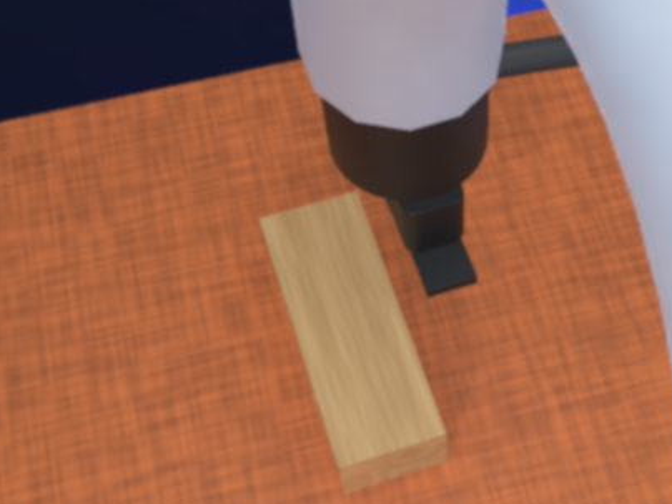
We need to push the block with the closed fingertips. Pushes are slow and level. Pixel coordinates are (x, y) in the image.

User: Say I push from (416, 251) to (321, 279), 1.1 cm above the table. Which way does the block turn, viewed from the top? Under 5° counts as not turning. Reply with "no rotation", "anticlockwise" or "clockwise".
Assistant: anticlockwise
